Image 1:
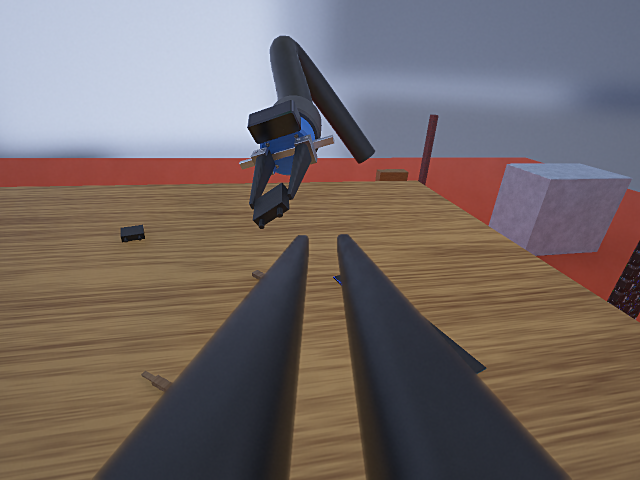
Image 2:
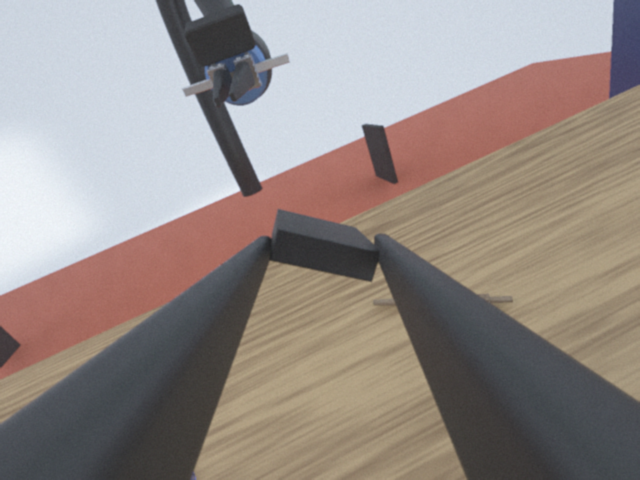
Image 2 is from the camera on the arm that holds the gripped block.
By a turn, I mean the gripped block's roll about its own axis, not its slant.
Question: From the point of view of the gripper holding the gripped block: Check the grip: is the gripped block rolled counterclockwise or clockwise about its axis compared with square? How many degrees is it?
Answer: clockwise, 16°
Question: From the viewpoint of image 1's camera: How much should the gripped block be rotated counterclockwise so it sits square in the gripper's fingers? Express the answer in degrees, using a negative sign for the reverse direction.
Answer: -16
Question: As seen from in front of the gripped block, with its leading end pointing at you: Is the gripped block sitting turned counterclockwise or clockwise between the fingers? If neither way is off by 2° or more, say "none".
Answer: counterclockwise
